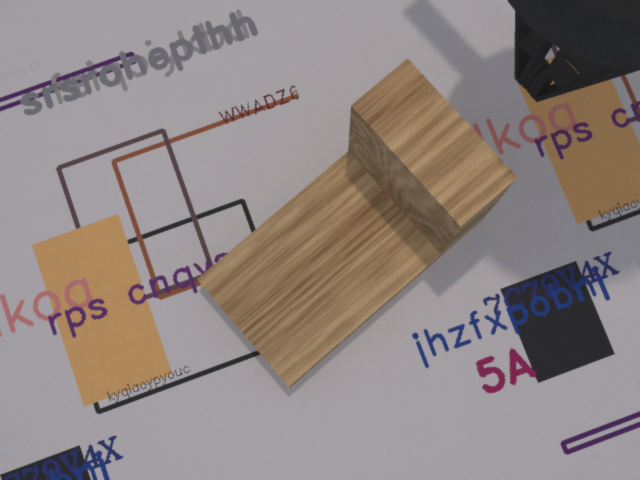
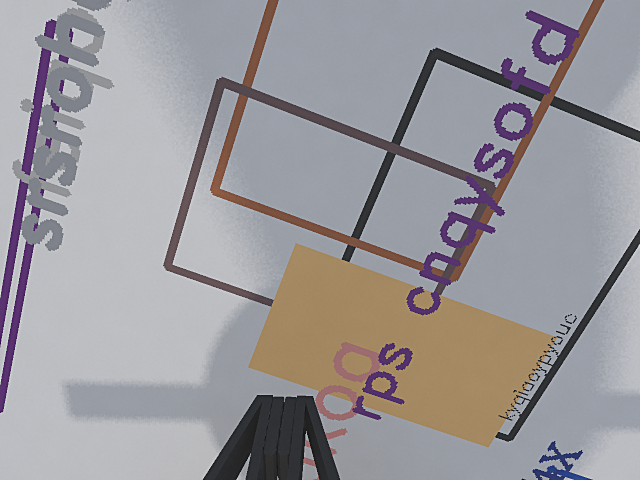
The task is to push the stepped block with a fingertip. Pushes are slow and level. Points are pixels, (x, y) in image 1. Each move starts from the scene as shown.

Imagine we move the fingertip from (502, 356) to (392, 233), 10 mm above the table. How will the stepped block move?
It slides along with almost no turn.

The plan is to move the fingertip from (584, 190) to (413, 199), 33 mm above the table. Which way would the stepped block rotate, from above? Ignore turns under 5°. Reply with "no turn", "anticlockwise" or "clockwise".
no turn

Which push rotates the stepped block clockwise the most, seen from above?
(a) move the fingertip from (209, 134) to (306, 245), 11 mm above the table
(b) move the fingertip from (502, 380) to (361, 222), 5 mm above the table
(b)

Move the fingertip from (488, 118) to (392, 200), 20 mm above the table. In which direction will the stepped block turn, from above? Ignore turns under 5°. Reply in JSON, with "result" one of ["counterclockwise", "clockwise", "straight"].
{"result": "straight"}

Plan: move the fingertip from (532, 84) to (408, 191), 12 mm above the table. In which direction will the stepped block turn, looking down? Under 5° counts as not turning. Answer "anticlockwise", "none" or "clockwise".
none

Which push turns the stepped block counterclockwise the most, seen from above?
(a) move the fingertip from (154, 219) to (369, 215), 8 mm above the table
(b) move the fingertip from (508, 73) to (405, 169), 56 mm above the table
(a)

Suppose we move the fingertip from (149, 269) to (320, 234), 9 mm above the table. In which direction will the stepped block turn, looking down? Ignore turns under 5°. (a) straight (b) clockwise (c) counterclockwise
c

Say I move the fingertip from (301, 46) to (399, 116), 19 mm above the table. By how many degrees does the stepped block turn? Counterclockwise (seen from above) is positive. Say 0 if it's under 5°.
-22

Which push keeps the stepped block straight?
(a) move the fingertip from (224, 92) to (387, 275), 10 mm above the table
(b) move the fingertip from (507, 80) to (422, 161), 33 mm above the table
(b)
